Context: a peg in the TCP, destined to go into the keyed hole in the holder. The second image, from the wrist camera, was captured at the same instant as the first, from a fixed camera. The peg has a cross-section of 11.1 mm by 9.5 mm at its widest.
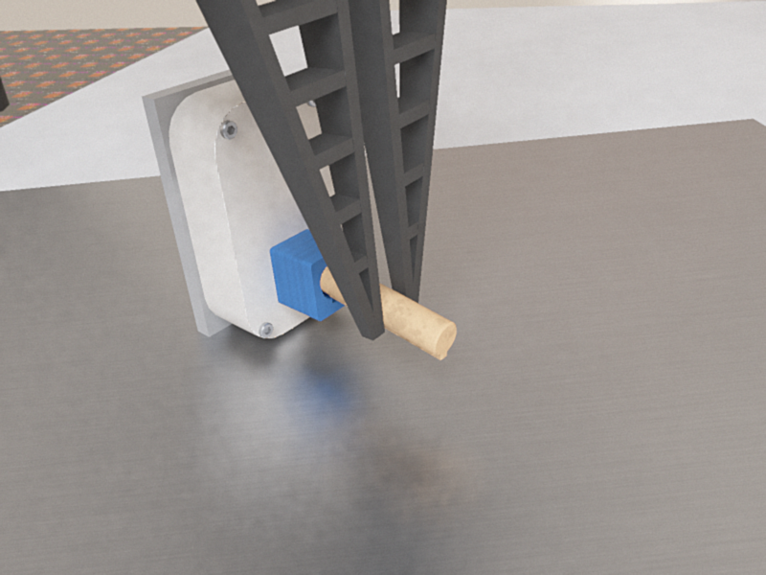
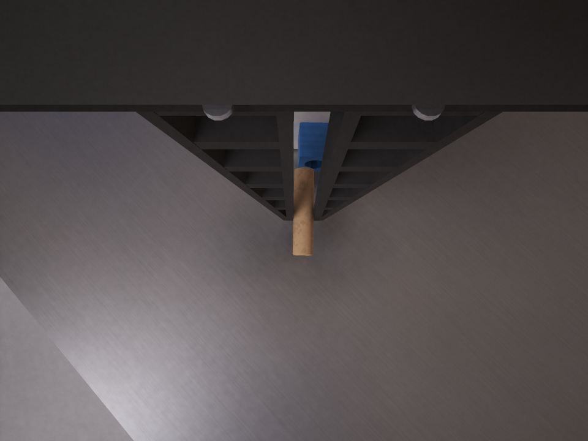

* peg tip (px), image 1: (331, 275)
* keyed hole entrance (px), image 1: (334, 282)
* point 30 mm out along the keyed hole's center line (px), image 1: (413, 313)
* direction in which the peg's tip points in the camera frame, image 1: [-0.75, -0.40, 0.53]
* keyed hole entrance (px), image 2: (315, 164)
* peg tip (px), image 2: (304, 169)
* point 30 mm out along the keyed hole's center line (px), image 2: (315, 223)
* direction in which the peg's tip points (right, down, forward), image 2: [0.02, -1.00, 0.08]
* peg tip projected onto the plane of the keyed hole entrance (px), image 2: (304, 159)
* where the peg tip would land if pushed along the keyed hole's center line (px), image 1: (318, 270)
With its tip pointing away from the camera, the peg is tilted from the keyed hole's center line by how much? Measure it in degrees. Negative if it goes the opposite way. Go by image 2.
-7.6
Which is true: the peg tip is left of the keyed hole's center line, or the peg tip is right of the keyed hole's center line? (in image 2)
left
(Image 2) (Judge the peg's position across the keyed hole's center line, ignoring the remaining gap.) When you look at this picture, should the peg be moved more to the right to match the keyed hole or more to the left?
right
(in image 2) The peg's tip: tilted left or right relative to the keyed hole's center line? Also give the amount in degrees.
1.3° right
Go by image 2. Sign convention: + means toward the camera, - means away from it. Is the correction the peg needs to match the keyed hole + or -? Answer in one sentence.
The correction is -.
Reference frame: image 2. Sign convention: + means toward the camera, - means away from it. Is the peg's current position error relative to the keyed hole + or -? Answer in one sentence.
The error is +.
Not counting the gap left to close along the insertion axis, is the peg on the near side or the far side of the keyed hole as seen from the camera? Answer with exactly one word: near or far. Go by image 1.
near
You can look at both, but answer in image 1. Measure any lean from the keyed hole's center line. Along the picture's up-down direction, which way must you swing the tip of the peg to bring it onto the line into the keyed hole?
Downward
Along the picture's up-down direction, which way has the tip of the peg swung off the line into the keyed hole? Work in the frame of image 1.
Upward
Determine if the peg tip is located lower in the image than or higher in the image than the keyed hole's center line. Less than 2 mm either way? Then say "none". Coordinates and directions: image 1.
none
